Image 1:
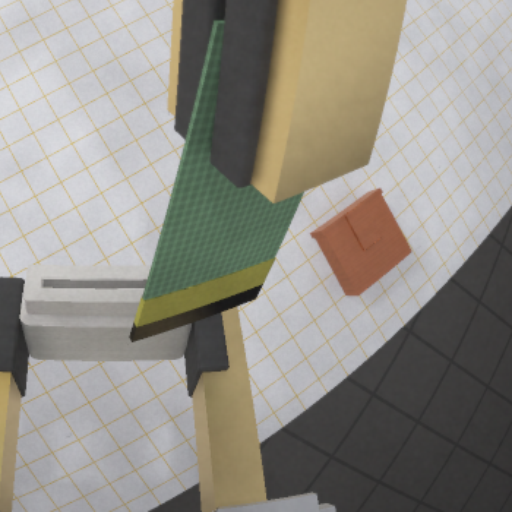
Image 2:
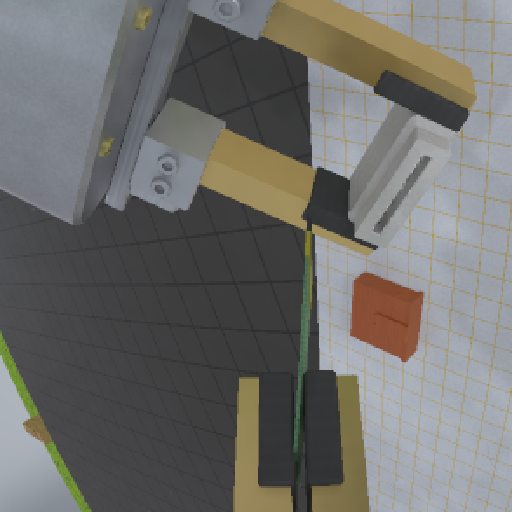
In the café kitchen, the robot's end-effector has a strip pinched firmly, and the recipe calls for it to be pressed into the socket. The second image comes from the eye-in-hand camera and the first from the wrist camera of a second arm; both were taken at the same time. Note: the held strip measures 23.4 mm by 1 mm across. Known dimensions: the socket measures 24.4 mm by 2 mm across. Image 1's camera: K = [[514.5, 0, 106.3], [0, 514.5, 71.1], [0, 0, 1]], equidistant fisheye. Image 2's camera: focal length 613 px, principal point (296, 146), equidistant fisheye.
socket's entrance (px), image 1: (106, 283)
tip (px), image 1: (196, 318)
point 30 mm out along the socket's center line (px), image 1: (106, 168)
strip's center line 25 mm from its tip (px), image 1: (244, 198)
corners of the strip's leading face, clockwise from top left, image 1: (129, 337), (252, 295), (255, 299), (132, 342)
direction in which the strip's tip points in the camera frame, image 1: [-0.14, 0.89, 0.43]
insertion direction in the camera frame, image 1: [0.00, 0.85, 0.52]
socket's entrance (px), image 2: (400, 197)
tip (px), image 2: (309, 250)
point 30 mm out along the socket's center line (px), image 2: (406, 297)
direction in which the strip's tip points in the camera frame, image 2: [0.06, -0.69, 0.72]
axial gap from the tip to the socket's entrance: 11 mm
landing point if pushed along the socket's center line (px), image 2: (313, 216)
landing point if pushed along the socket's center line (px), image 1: (188, 351)
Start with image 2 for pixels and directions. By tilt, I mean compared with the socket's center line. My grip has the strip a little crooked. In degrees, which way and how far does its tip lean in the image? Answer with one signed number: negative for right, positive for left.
2°
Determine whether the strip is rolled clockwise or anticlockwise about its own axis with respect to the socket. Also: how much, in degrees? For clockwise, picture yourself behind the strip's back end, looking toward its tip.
anticlockwise, 24°
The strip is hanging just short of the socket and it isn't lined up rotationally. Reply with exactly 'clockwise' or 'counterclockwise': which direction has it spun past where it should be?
counterclockwise
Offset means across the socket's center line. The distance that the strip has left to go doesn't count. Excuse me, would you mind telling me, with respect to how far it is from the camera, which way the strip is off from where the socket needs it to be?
Too far from the camera
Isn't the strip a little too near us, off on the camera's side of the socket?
No
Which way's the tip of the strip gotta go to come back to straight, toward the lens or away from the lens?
Away
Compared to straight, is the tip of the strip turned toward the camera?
Yes
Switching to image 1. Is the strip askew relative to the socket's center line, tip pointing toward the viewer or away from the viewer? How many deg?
toward, 7°
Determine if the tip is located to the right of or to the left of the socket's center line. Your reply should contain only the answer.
right
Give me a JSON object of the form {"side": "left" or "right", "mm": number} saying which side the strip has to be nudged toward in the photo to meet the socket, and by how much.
{"side": "left", "mm": 16}
